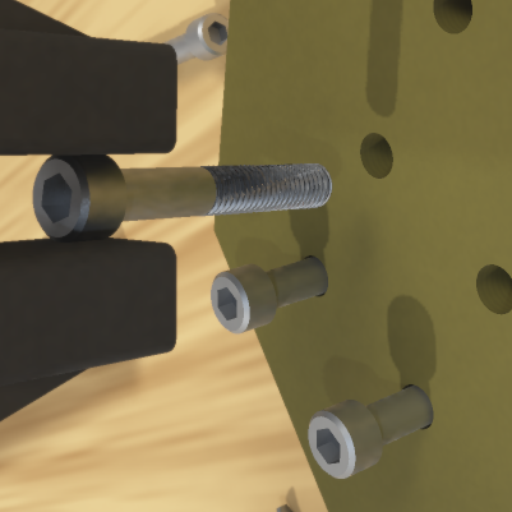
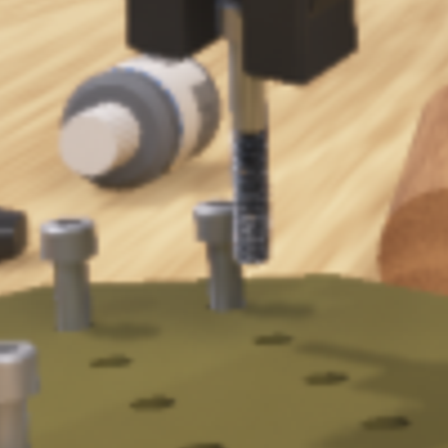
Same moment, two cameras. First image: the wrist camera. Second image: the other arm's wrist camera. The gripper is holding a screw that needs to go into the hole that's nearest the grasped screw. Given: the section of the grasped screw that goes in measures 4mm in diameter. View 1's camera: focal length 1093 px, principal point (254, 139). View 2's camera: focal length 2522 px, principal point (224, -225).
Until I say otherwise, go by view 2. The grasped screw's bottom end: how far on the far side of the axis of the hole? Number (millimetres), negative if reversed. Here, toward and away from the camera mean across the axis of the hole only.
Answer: 0

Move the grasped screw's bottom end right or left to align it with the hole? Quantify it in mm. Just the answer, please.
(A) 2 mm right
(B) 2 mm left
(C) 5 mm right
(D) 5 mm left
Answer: A

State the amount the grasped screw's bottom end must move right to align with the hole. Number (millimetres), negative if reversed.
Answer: +2

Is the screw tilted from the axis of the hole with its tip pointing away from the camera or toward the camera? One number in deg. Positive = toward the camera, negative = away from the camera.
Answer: -14

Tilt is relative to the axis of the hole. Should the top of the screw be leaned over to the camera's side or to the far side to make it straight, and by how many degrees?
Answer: To the far side, 14 degrees.

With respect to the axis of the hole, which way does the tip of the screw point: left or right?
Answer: left

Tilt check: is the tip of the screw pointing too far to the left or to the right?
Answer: left

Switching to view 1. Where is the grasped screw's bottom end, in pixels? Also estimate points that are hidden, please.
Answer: (316, 185)

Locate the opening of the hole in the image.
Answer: (376, 155)

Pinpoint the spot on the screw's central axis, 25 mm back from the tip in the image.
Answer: (98, 196)

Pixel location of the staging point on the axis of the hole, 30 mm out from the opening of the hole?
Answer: (97, 222)

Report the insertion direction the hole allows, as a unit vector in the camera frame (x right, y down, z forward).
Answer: [0.79, -0.16, 0.60]

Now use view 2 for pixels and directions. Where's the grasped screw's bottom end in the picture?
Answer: (253, 258)

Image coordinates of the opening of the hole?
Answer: (273, 340)

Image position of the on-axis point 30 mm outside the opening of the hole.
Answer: (254, 49)

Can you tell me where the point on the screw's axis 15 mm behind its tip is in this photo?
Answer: (249, 122)

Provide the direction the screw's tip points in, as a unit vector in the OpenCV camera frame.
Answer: [0.03, 0.96, 0.27]

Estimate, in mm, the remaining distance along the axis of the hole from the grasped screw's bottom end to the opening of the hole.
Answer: 9 mm

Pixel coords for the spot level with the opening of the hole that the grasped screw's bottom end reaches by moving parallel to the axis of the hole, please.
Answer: (258, 341)

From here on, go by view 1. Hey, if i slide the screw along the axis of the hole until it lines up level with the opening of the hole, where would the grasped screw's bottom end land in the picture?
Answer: (385, 167)

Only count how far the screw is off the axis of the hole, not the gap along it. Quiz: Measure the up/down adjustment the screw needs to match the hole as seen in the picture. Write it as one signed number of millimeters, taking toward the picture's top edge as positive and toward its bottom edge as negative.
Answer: +1 mm

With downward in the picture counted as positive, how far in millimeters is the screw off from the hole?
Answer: +1 mm
